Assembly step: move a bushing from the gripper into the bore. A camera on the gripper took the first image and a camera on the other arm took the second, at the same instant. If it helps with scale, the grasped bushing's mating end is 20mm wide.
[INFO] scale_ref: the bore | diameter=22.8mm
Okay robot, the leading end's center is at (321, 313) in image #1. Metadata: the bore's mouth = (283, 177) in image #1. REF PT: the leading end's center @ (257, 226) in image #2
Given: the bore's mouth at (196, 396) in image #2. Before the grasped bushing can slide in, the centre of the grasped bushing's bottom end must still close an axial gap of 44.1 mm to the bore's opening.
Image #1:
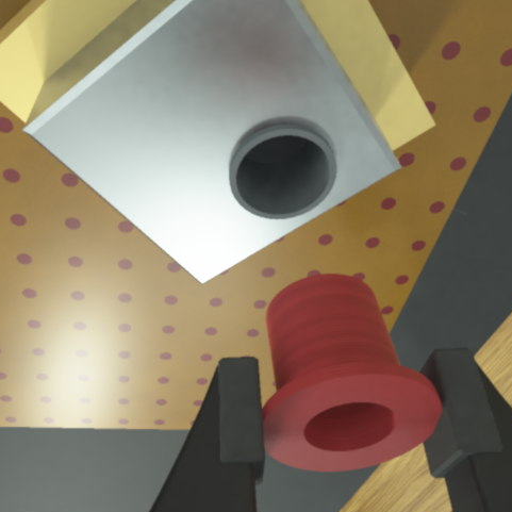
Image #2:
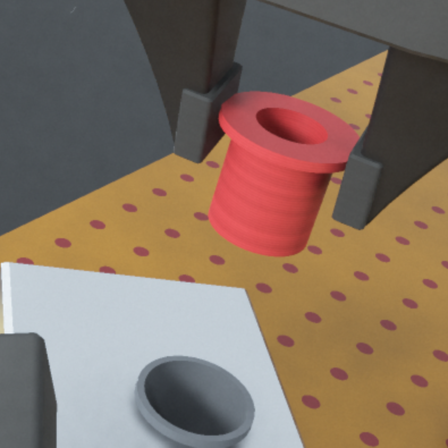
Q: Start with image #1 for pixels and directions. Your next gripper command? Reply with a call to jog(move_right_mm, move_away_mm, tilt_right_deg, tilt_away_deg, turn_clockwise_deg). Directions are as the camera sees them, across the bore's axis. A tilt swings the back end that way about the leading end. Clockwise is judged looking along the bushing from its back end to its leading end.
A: jog(-0.8, 0.2, 0, 0, 0)
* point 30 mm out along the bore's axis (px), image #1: (303, 261)
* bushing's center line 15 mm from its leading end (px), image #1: (338, 384)
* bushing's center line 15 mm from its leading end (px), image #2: (279, 160)
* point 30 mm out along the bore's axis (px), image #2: (233, 283)
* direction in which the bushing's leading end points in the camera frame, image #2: [-0.22, 0.87, 0.44]
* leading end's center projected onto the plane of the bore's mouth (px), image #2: (200, 397)
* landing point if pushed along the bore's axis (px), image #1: (286, 175)
